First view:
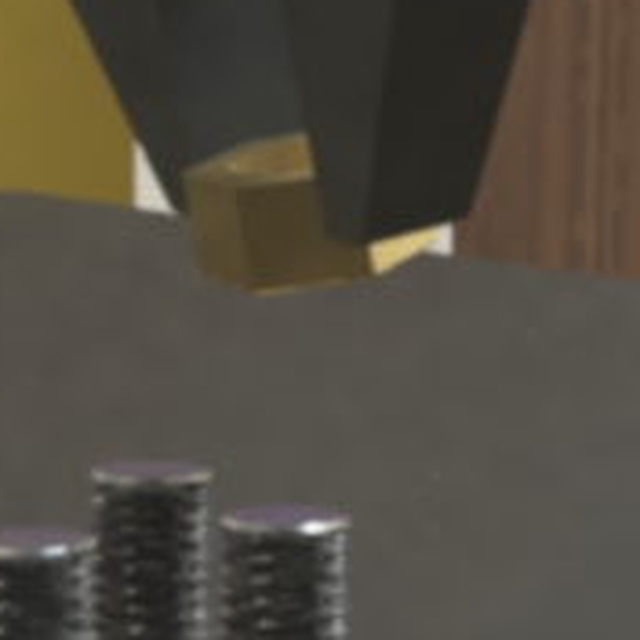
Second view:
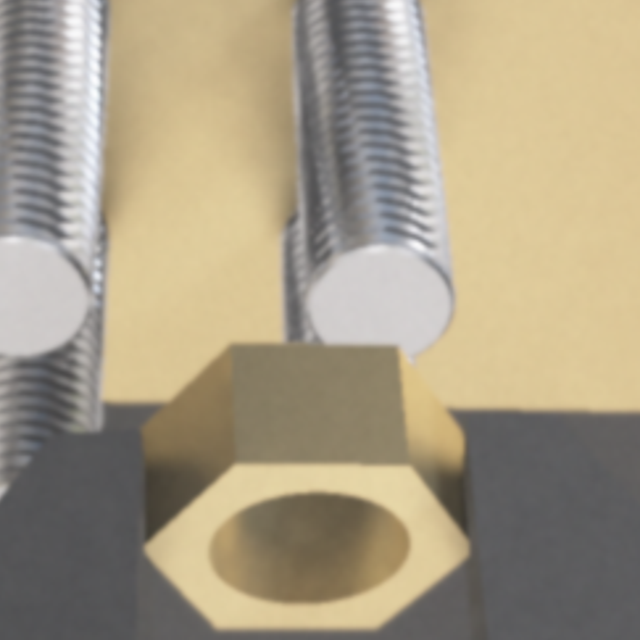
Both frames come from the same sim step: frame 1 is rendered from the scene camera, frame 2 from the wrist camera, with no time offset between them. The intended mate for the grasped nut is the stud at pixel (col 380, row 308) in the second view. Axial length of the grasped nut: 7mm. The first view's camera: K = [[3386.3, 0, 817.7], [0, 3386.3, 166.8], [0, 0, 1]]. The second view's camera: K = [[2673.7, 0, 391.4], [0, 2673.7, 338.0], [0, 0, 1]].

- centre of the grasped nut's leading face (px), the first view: [320, 261]
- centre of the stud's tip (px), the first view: [284, 515]
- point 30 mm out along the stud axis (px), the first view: [295, 18]
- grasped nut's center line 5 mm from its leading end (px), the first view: [307, 183]
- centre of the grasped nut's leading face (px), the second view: [301, 425]
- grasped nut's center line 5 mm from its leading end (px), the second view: [307, 516]
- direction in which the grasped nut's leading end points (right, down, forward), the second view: [-0.07, -0.78, 0.62]
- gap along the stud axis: 14.8 mm
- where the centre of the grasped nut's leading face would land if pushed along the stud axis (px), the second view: [294, 234]
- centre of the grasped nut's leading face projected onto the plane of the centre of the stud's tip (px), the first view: [315, 498]

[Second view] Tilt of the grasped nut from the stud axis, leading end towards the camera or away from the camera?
towards

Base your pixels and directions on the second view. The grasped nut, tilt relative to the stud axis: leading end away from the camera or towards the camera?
towards

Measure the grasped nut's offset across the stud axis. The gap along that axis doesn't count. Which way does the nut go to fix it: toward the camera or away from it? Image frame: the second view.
Away from the camera, 5.0 mm.

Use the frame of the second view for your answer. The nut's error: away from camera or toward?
Toward the camera.

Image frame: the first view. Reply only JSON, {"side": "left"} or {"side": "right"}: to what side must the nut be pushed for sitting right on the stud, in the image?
{"side": "left"}

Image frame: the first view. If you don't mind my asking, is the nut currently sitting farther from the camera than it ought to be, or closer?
farther

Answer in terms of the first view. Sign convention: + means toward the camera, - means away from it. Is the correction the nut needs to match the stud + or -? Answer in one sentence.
The correction is +.
